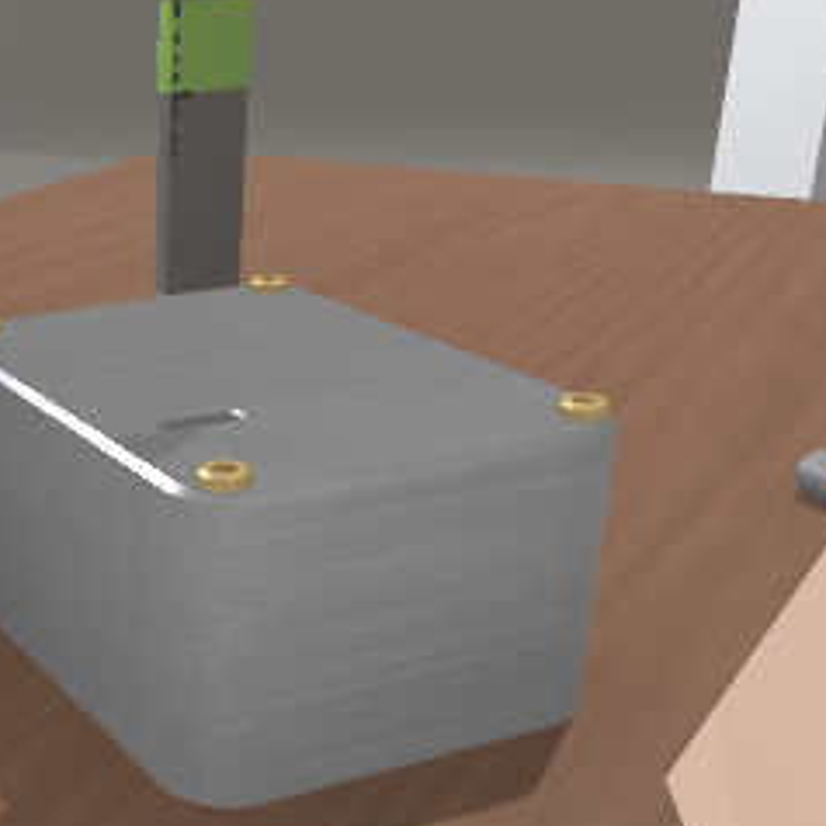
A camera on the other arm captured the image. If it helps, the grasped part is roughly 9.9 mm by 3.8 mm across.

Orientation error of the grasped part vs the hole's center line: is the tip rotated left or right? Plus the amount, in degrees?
0.3° left

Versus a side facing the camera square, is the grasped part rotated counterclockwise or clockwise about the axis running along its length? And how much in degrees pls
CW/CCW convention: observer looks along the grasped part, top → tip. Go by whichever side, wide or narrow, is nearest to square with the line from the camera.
30.3° counterclockwise

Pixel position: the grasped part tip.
(197, 287)

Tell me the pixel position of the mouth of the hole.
(200, 418)

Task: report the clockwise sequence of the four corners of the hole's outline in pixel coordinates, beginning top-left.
(154, 420), (228, 407), (246, 417), (171, 430)

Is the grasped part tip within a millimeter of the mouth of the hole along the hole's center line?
No

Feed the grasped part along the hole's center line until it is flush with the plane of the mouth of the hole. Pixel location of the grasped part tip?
(194, 415)

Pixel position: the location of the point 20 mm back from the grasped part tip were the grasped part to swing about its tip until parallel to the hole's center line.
(201, 112)
